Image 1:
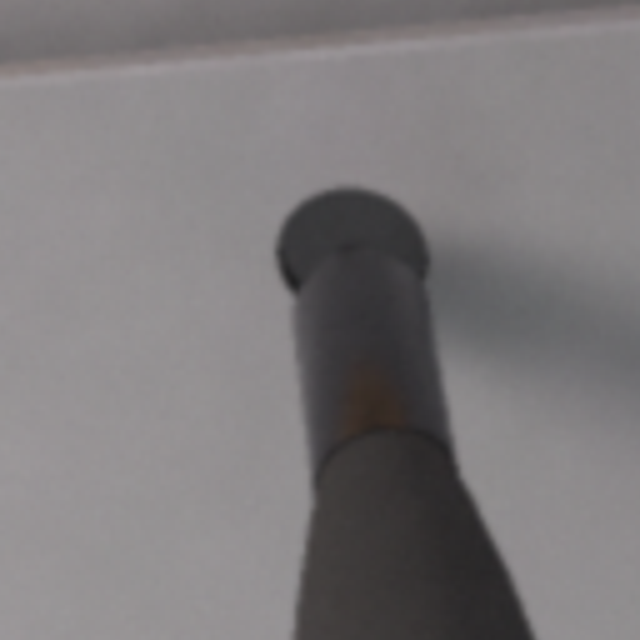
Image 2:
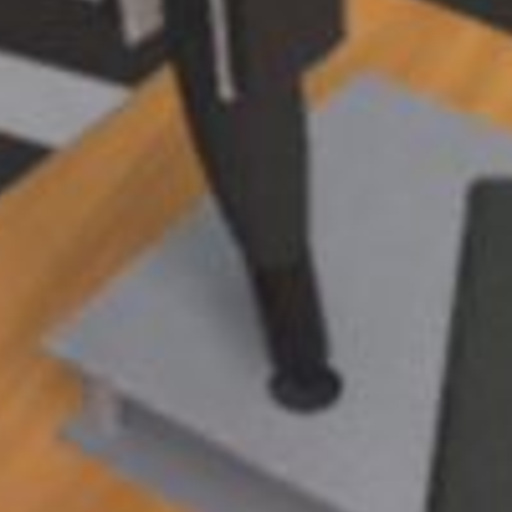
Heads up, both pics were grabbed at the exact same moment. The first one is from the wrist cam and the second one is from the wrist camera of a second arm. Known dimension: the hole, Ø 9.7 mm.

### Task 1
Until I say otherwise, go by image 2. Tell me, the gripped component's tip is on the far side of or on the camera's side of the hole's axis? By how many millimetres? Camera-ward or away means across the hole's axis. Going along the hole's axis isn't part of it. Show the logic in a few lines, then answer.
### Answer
Image 2: tip at (305, 380), hole at (305, 386)
Image 1: tip at (353, 268), hole at (352, 257)
Let g be the gap along the axis, d the offset away from image 2's camera, and s the offset to the right in image 2
s ≈ 0.0 mm
In image 2 it looks 0.8 mm out along the axis: 0.7 g + 0.72 d = 0.8
In image 1 it looks 0.2 mm across the axis (right is positive): 0.81 d - 0.59 s = 0.2
Solving: g = 0.9 mm, d = 0.2 mm
Final answer: 0.2 mm to the far side
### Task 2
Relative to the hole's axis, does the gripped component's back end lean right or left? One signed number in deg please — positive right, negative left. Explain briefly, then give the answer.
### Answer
Tip at (305, 380)
30 mm back along its center line: (262, 186)
If it were straight, that would be at (296, 203)
The difference has a component of 33.9 px left
At about 8.41 px/mm, that's 33.9 / 8.41 = 4.0 mm
Its back end leans asin(4.0 / 30) = 8° that way, so its tip points right
Final answer: -8
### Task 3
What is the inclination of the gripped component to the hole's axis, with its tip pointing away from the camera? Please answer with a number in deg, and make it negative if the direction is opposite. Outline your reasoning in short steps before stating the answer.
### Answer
Tip at (305, 380)
30 mm back along its center line: (262, 186)
If it were straight, that would be at (296, 203)
The difference has a component of 21.9 px away from the camera
At about 5.46 px/mm, that's 21.9 / 5.46 = 4.0 mm
Its back end leans asin(4.0 / 30) = 8° that way, so its tip points towards the camera
Final answer: -8
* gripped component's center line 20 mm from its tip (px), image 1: (385, 482)
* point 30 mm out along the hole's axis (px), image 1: (297, 595)
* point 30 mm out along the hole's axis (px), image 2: (297, 210)
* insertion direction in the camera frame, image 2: [0.01, 0.71, 0.71]
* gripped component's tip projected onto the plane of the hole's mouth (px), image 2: (305, 385)
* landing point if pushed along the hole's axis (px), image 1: (354, 259)
